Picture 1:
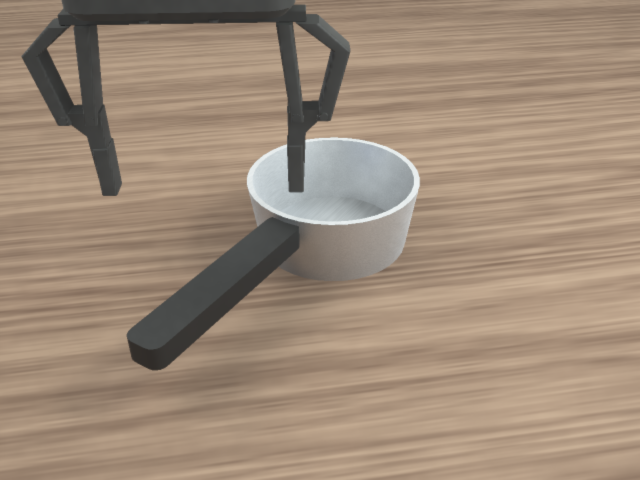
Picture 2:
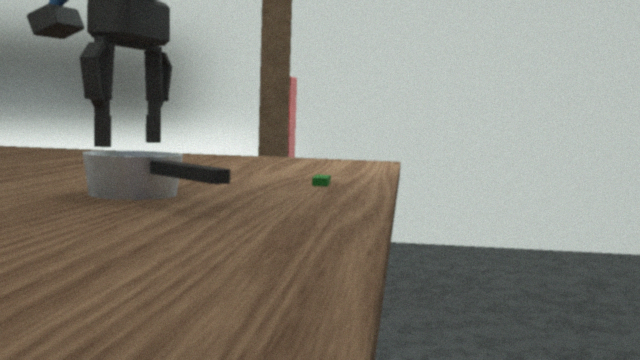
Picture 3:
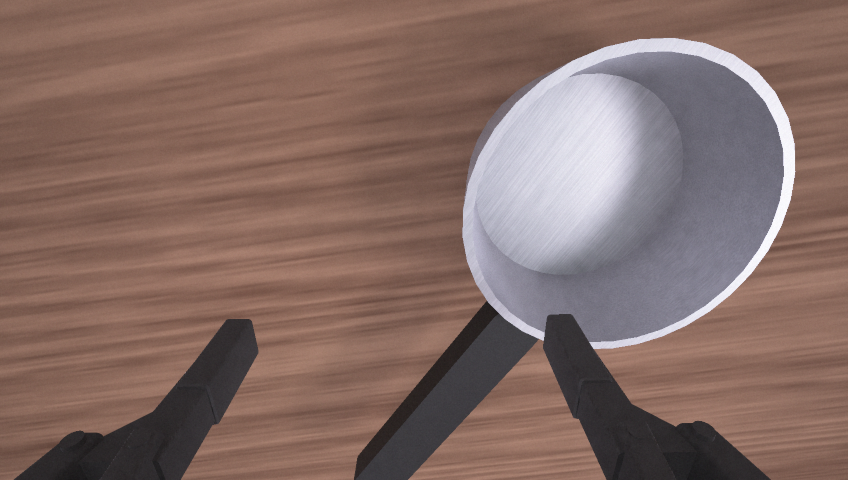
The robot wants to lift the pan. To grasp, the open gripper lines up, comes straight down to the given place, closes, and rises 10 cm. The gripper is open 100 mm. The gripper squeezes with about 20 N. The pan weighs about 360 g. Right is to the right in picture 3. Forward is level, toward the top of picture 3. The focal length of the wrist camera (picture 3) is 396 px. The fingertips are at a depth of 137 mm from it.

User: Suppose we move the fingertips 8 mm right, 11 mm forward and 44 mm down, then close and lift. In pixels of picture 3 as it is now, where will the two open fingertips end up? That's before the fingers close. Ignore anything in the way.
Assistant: (307, 252) and (536, 248)

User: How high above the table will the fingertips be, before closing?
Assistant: 18 mm

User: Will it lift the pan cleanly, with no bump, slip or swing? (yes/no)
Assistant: no

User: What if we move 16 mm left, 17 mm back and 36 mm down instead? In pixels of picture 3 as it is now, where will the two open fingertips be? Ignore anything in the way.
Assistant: (255, 318) and (479, 315)

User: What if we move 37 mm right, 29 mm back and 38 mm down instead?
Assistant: (378, 334) and (593, 331)

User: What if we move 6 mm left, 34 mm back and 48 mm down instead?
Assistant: (292, 332) and (496, 329)

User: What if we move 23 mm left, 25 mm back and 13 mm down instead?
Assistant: (220, 365) and (469, 362)

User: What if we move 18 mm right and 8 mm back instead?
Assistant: (310, 354) and (592, 349)

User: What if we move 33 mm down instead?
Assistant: (285, 288) and (522, 284)

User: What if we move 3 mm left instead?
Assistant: (248, 336) and (536, 331)
